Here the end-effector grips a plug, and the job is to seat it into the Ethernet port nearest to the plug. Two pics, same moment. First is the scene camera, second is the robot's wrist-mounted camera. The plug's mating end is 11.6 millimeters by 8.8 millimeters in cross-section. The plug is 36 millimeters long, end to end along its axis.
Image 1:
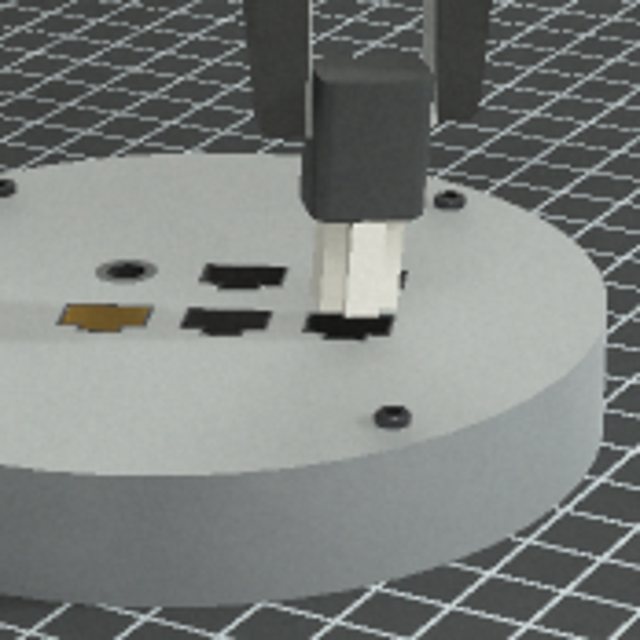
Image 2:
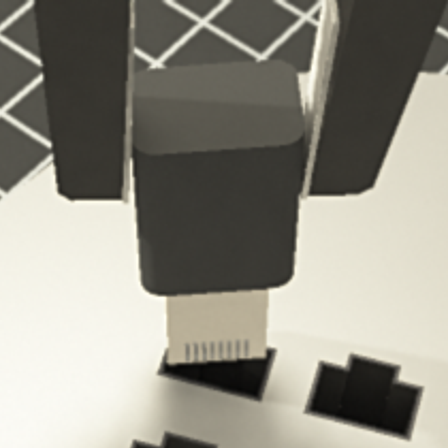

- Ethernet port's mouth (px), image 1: (349, 324)
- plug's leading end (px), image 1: (353, 303)
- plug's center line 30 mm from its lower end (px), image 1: (368, 111)
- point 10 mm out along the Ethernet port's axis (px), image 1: (348, 261)
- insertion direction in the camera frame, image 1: [0.05, 0.88, 0.47]
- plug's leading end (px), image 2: (214, 339)
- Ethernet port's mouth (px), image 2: (217, 361)
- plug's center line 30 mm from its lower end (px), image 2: (215, 155)
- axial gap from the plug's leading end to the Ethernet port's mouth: 3.6 mm
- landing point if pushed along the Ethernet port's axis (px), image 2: (212, 357)
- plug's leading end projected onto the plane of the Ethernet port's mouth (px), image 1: (353, 325)
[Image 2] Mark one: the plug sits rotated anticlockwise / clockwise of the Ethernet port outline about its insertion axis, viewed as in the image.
anticlockwise
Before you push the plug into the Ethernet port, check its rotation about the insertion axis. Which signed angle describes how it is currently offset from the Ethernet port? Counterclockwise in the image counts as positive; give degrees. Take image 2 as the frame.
+20°
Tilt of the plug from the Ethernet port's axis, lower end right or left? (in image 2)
right
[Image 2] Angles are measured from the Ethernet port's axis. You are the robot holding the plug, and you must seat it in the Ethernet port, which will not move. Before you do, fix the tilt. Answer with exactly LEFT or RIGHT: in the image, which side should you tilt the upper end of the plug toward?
RIGHT
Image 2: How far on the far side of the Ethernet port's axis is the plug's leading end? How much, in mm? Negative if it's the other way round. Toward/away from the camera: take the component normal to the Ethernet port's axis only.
0.6
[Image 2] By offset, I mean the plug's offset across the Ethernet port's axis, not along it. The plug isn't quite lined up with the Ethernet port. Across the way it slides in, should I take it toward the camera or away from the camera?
toward
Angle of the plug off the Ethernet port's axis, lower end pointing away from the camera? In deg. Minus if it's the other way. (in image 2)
0
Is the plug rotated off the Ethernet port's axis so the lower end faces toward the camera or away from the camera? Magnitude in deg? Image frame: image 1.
0 degrees
